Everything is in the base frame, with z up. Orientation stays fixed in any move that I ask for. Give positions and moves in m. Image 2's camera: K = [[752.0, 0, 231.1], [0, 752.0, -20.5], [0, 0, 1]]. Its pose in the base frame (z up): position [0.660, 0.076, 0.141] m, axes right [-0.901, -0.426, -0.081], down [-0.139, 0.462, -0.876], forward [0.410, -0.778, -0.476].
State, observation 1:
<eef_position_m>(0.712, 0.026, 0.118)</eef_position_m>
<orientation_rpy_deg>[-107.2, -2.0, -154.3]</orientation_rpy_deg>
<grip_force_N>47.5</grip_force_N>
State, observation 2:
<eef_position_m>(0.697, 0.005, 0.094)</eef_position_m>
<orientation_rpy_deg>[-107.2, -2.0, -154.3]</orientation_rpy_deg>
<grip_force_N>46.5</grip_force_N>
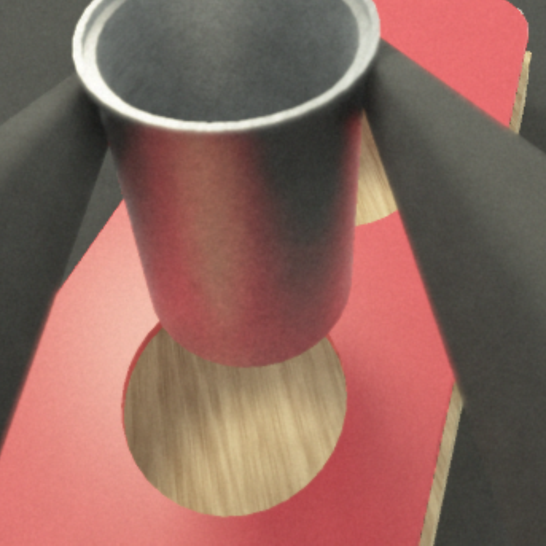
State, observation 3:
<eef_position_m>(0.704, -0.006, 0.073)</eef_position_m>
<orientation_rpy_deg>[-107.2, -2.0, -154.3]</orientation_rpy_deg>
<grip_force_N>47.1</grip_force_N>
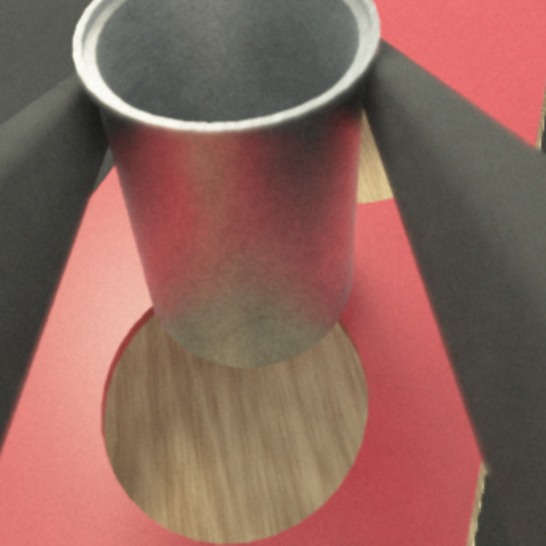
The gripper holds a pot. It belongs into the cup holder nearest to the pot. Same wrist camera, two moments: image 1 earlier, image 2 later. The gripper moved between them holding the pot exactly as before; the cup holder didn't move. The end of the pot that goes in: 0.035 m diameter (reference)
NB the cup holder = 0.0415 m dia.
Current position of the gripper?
(0.704, -0.006, 0.073)
